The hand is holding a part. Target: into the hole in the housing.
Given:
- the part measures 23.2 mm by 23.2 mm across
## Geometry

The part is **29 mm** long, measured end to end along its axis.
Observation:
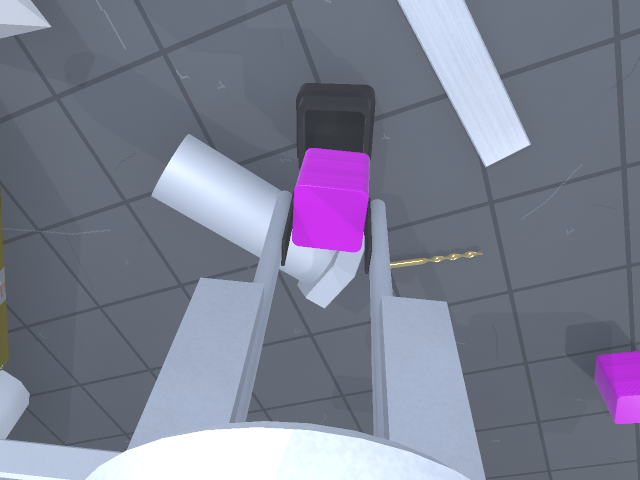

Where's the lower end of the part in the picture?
[335, 179]
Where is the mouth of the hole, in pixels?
[333, 140]
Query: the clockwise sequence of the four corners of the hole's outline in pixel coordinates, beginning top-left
[302, 109], [366, 111], [362, 170], [302, 167]
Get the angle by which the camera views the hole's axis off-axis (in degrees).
23°
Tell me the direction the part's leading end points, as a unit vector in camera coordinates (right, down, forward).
[0.11, -0.56, 0.82]
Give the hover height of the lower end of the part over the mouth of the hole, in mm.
21.3 mm
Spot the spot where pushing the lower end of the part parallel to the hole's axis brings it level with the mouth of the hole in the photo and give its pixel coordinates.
[338, 155]
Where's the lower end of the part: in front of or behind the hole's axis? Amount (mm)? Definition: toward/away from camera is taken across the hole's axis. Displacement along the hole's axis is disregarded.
Behind, 5.9 mm
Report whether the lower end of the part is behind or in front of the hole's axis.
Behind
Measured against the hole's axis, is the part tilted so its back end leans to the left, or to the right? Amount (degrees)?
Left, 1°
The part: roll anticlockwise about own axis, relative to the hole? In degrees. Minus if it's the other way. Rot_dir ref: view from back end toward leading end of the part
-3
